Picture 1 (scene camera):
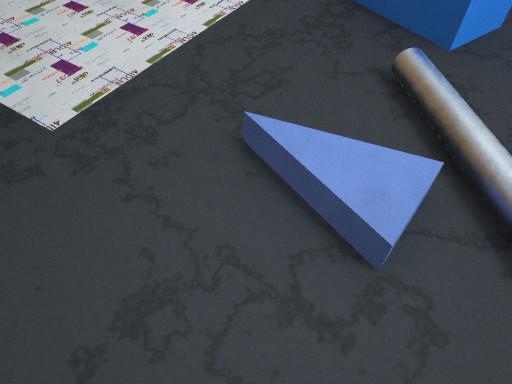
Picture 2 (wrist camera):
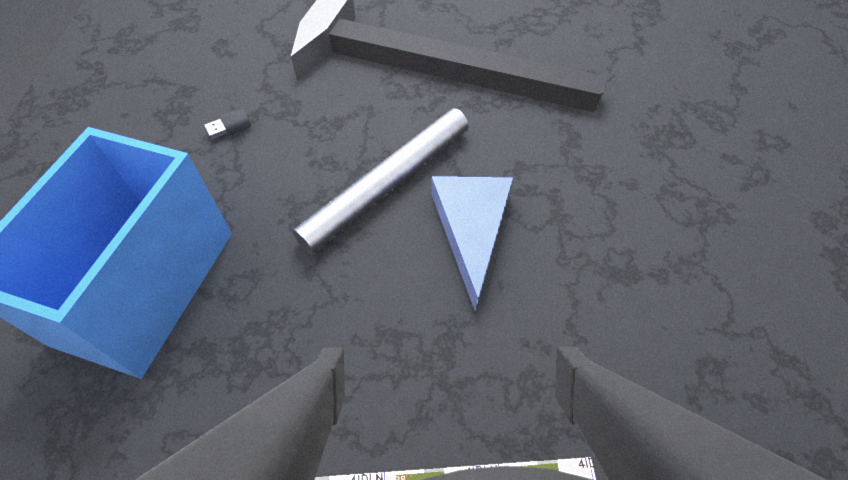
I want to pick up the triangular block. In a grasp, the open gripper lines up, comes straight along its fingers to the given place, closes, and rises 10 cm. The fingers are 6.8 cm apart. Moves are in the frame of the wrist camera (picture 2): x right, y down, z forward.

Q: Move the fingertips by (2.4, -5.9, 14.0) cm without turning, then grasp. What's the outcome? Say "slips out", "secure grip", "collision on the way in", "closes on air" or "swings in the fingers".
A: closes on air

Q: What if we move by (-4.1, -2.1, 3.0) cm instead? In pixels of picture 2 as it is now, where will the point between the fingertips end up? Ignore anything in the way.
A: (337, 298)

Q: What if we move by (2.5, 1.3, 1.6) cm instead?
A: (519, 398)
